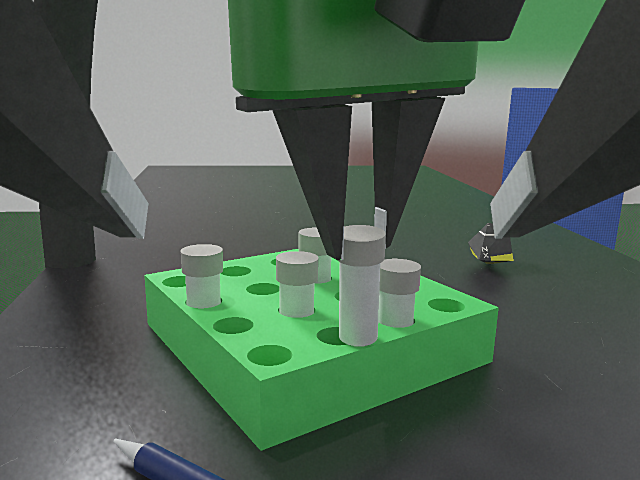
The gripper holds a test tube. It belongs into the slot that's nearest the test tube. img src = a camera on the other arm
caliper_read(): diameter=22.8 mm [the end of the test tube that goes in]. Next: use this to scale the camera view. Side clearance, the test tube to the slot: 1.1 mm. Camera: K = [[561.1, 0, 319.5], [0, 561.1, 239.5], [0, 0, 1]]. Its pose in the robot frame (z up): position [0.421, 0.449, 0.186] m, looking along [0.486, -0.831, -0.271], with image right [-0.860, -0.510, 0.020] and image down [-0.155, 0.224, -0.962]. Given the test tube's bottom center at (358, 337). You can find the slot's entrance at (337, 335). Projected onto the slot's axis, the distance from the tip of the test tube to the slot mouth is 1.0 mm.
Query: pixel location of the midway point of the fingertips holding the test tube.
(359, 252)
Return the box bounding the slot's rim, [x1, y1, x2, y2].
[316, 327, 358, 345]
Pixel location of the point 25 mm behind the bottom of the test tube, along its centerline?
(359, 299)
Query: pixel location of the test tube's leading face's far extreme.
(358, 328)
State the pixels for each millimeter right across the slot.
1.7
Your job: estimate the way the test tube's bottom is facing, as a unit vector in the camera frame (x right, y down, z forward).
[0.00, 0.94, 0.34]
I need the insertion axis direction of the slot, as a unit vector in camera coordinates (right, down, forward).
[-0.02, 0.96, 0.27]
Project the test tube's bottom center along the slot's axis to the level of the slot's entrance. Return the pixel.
(358, 339)
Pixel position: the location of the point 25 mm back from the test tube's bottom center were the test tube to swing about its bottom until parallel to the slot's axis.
(359, 297)
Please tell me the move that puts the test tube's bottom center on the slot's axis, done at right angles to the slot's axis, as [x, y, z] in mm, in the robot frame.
[12.4, 2.9, 0.0]
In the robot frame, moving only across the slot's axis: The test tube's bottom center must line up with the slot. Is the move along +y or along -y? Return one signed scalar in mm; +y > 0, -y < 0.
3
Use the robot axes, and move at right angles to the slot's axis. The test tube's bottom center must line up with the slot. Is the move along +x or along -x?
+x
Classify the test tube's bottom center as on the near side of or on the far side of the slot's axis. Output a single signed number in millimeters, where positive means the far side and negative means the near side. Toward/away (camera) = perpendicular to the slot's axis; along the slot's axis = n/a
-3
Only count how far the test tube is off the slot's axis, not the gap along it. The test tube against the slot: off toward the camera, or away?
toward the camera
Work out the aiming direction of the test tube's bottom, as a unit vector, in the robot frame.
[0.02, -0.08, -1.00]
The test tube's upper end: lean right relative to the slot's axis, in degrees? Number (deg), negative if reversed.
-1
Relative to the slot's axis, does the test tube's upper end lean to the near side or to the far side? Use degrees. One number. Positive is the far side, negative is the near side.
-4
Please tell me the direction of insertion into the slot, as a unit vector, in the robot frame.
[0.00, 0.00, -1.00]
